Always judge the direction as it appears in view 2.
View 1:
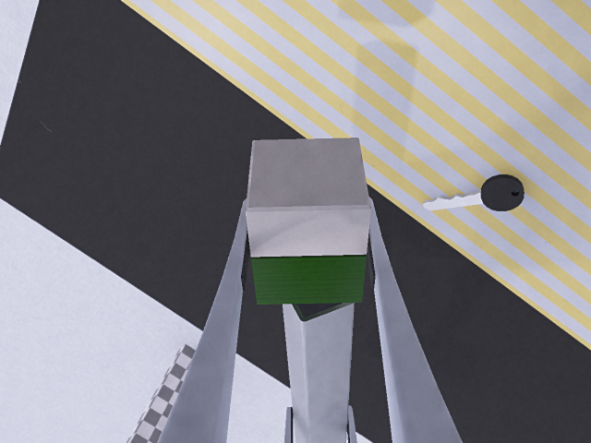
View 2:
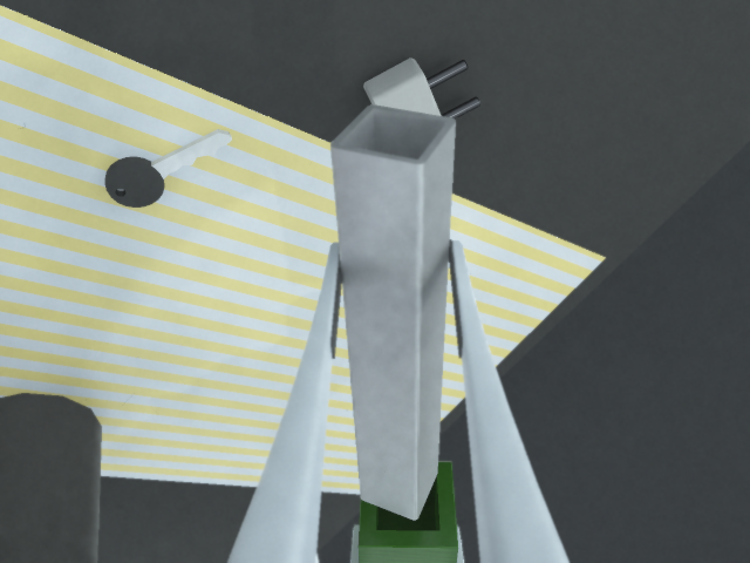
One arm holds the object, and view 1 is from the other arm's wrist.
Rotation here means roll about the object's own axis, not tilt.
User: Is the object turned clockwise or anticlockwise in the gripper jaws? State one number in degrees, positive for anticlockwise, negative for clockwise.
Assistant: -23
